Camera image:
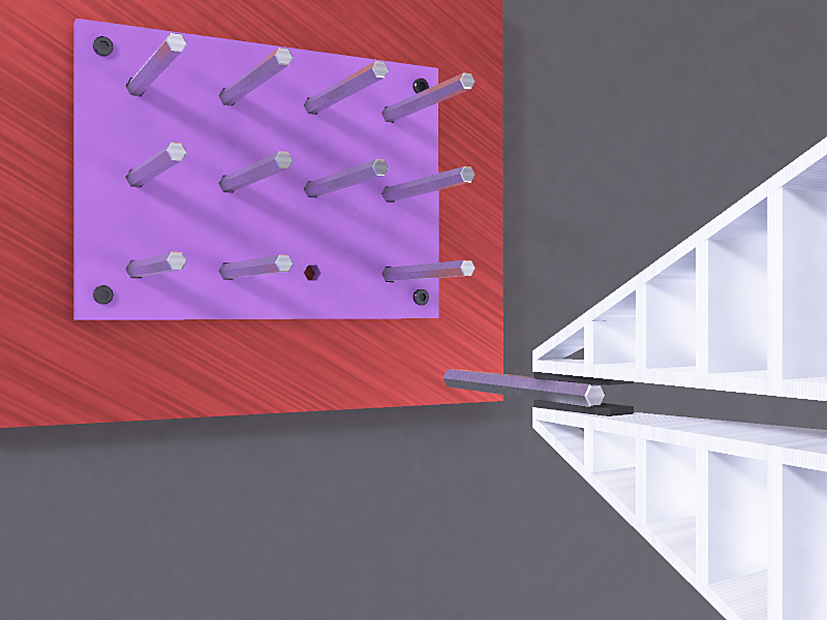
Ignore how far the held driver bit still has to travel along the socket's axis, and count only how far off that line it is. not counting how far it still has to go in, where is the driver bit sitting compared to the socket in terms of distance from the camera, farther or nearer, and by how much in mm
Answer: farther, 5.7 mm
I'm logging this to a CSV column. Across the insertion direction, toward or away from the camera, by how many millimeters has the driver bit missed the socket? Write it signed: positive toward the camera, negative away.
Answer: -5.7
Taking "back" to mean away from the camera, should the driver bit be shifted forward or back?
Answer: forward
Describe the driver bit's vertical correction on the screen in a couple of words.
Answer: Move it up
